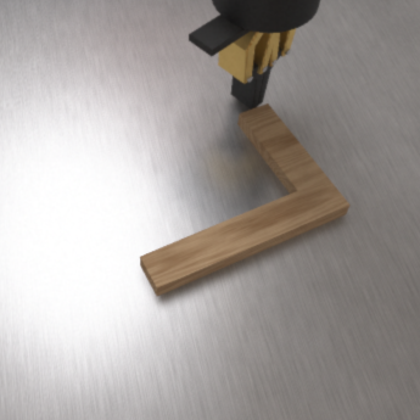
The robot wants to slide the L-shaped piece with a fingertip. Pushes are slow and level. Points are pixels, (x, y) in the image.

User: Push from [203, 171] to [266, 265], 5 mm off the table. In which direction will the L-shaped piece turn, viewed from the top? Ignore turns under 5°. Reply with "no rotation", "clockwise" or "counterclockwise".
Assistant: counterclockwise
